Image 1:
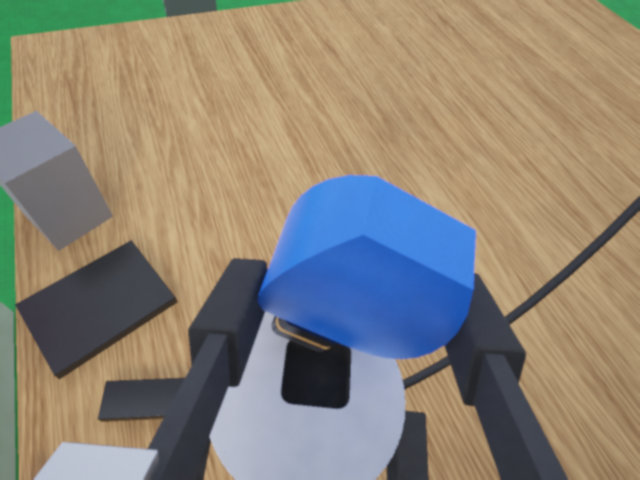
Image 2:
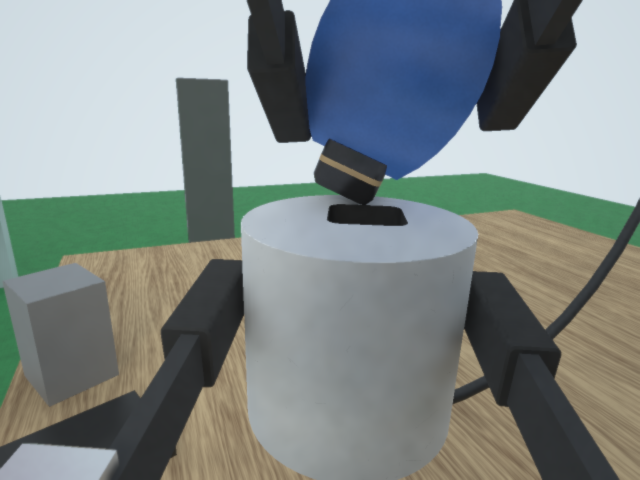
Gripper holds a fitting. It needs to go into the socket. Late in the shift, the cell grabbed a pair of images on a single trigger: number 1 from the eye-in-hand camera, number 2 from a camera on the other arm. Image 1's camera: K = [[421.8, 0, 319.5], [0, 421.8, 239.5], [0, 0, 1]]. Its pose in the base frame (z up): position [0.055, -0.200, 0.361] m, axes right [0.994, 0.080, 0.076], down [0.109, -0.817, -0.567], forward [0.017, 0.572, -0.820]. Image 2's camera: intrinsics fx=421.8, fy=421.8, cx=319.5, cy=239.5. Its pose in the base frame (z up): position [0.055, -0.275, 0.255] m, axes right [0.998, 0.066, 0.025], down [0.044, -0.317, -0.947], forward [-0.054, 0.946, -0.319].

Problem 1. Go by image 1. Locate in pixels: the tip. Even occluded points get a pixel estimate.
(302, 316)
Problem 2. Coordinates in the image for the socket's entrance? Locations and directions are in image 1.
(317, 371)
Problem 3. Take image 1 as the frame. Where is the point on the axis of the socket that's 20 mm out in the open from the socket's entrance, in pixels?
(322, 349)
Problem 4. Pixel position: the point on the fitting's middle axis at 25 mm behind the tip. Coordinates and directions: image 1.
(335, 293)
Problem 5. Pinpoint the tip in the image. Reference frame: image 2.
(344, 187)
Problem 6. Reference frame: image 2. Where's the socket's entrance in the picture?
(366, 214)
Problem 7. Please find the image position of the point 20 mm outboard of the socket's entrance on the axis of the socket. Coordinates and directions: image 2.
(370, 143)
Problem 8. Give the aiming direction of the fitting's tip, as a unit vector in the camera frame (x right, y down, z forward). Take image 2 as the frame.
[-0.38, 0.84, 0.40]
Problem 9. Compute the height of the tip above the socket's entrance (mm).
4.0
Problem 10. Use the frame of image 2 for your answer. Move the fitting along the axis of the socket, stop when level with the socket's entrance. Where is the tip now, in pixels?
(343, 200)
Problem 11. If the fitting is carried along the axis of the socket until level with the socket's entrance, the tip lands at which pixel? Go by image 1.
(301, 321)
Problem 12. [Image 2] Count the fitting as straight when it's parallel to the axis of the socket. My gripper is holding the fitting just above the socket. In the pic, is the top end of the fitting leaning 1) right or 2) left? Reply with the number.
1
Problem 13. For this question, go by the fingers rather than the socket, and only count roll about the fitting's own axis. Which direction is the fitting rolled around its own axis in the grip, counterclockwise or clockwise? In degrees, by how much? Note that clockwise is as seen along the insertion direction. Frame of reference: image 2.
10.4° clockwise
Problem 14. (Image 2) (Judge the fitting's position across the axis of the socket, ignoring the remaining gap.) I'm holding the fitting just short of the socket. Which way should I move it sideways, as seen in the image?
Right.
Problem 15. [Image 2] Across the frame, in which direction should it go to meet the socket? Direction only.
right
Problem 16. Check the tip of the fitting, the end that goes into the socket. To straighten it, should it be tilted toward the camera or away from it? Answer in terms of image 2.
Toward the camera
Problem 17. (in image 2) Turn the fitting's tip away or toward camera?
toward
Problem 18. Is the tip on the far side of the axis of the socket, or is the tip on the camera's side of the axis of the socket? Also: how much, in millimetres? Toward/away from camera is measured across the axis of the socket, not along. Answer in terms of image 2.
16.6 mm to the far side
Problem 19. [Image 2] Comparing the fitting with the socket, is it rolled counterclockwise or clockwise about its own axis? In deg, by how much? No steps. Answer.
8.8° clockwise
